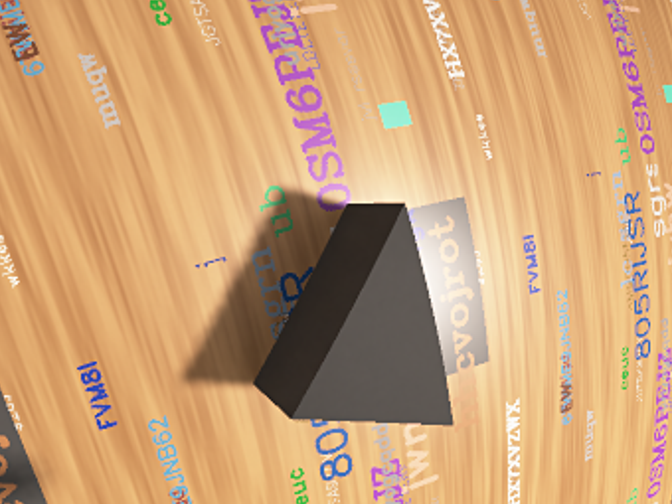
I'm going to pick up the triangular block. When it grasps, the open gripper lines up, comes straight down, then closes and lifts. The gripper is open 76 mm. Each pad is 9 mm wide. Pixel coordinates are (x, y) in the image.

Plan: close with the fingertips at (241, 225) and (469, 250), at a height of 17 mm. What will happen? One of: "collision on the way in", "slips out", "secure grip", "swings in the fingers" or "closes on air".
secure grip
